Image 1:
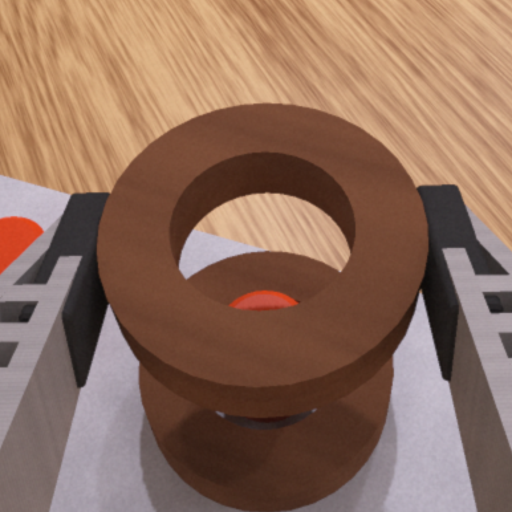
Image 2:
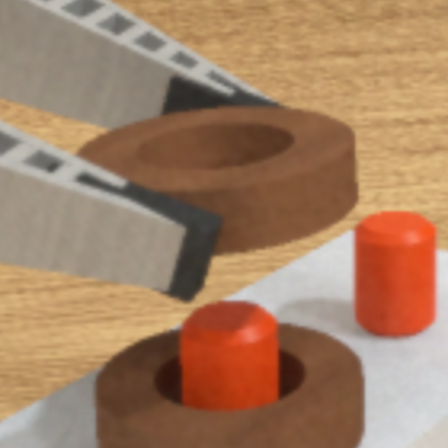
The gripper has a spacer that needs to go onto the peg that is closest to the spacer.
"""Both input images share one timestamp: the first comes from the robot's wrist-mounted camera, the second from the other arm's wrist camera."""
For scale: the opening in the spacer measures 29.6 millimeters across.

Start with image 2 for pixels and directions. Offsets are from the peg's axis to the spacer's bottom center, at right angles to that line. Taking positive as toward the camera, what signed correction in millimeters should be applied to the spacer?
-1 mm
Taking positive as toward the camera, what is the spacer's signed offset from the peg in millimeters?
+1 mm
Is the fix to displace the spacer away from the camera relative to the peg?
Yes
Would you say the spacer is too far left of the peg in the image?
Yes
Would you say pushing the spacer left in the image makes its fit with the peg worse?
Yes
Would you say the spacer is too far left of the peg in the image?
Yes
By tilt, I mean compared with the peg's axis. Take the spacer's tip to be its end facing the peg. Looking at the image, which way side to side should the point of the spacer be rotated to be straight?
Left
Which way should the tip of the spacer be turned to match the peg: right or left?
Left
